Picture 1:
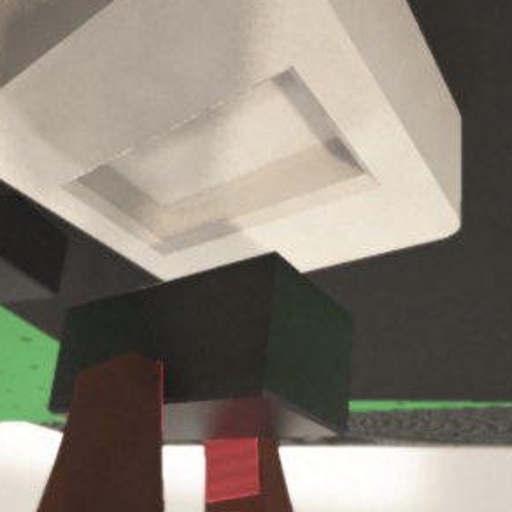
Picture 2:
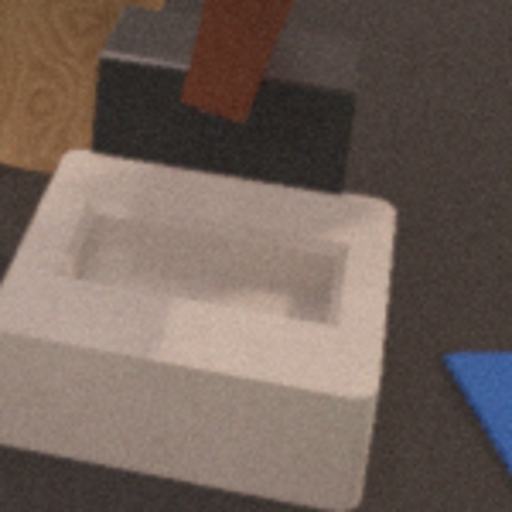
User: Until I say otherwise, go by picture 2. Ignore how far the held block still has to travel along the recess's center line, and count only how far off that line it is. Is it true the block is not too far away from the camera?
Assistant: Yes
